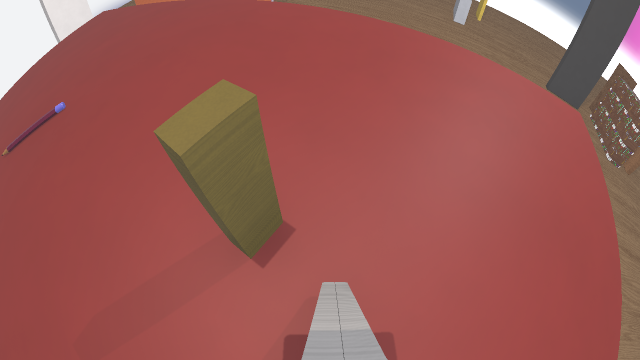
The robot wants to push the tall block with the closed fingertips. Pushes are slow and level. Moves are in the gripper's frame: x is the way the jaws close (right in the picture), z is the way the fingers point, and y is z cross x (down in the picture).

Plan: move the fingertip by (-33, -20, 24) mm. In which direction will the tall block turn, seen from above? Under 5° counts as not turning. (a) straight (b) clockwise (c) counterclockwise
c

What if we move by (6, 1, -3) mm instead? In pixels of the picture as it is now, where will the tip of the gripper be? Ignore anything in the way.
(347, 292)

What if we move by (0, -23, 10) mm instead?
(335, 232)
